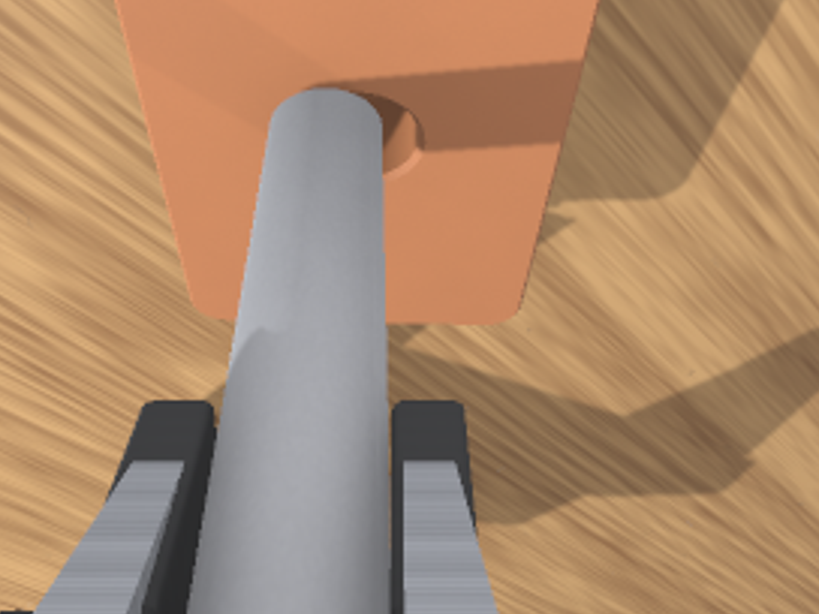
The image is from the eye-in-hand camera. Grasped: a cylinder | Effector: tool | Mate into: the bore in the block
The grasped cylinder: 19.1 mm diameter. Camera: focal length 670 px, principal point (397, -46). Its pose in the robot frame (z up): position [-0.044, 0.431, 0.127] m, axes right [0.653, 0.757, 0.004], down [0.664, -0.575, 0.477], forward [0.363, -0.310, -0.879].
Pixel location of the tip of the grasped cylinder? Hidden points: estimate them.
(326, 129)

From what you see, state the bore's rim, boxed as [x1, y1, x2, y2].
[291, 96, 418, 182]

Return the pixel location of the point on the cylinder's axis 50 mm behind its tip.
(300, 481)

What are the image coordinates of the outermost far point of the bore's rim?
(350, 182)

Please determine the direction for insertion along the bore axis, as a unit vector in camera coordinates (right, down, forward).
[0.00, -0.56, 0.83]

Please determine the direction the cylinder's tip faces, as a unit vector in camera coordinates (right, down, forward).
[-0.03, -0.53, 0.85]

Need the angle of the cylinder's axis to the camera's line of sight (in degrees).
47 degrees

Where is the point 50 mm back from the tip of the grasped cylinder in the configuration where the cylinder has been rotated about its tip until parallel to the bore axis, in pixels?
(285, 488)

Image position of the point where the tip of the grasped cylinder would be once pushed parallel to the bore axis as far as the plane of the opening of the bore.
(327, 122)

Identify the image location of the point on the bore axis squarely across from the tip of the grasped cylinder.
(354, 149)

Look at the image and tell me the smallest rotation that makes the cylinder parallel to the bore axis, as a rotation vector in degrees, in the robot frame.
[3, 0, 0]

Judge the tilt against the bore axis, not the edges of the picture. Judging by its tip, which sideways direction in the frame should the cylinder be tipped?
Right

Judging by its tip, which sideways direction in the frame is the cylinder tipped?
Left

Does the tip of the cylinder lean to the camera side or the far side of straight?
It leans to the far side, by 2°.

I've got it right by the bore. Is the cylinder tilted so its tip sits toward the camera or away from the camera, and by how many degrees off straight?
Tip away from the camera, 2°

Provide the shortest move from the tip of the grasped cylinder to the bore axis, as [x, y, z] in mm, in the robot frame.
[6.9, 0.2, -0.5]

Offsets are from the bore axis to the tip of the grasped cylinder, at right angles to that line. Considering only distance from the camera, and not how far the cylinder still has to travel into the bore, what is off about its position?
It is too close to the camera

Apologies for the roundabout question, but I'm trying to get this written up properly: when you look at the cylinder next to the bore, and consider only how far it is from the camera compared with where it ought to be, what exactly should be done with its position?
Move it farther from the camera

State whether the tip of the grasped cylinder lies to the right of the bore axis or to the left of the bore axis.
Left

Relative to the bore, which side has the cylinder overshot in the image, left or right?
Left
